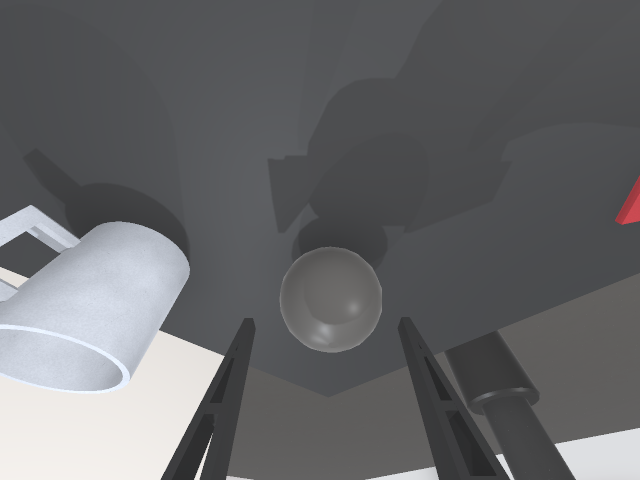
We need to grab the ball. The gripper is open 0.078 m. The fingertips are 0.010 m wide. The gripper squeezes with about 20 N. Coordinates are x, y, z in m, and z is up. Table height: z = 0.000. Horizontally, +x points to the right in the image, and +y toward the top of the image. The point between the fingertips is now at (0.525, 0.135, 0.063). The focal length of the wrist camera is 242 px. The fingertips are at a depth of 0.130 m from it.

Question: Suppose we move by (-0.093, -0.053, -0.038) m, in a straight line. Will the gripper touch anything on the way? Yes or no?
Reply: Yes

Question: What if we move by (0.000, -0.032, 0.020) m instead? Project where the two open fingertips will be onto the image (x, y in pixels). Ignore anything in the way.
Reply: (256, 389) and (397, 387)

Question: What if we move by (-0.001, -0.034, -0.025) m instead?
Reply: (268, 320) and (379, 319)
